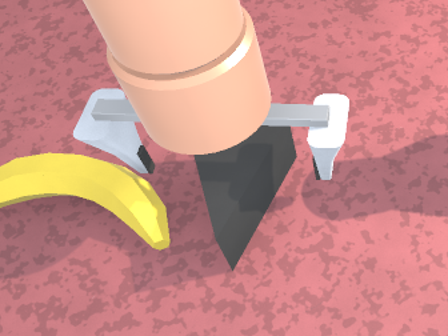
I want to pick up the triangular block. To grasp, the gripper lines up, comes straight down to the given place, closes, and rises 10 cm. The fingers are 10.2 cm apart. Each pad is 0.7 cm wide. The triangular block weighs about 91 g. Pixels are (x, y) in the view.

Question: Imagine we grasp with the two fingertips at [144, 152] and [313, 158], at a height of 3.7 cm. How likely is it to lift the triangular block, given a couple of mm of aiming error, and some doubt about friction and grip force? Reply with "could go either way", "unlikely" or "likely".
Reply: could go either way
